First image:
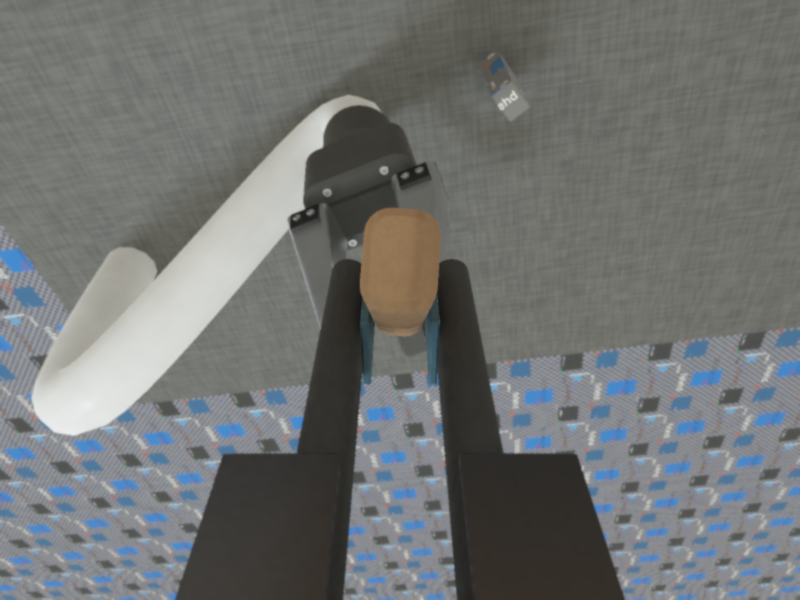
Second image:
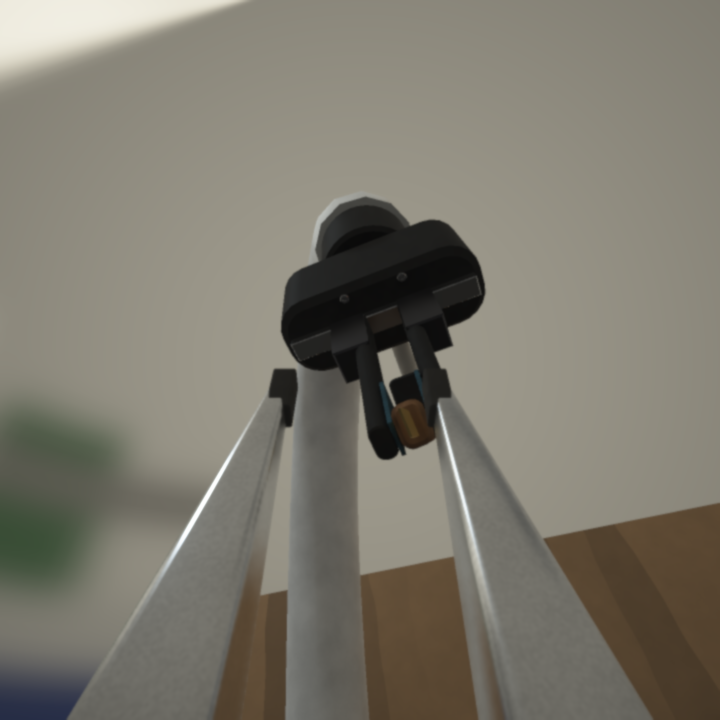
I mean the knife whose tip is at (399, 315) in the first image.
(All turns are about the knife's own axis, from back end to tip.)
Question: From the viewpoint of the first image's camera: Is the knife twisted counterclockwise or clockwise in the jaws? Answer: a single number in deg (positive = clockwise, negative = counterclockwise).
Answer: 4

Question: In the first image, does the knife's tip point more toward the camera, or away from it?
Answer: Away

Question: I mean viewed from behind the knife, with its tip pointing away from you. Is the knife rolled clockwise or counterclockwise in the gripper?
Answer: Clockwise
